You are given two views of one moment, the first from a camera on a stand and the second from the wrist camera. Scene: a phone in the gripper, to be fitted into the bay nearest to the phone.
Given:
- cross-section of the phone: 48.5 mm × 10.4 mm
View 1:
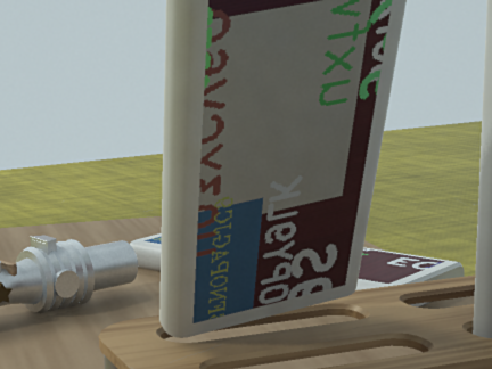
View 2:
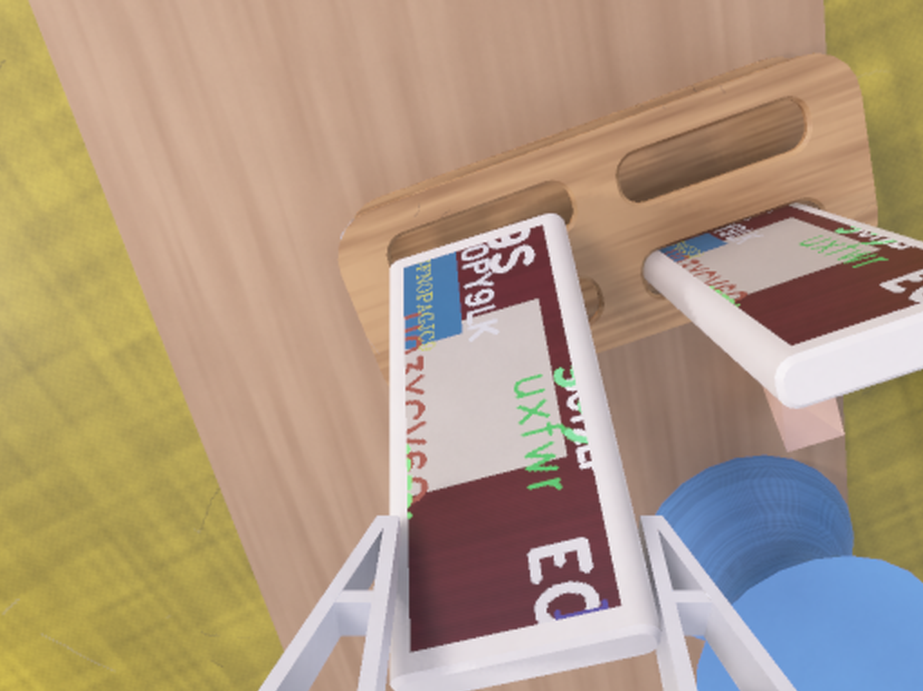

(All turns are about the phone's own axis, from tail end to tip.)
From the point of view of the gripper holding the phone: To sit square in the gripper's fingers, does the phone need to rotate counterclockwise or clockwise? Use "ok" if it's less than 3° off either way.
Clockwise
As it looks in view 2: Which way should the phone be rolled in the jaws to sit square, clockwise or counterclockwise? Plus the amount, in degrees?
Clockwise, 17°
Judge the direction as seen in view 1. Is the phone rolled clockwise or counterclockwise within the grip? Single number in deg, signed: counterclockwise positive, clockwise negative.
17
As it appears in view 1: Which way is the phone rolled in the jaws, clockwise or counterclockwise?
Counterclockwise
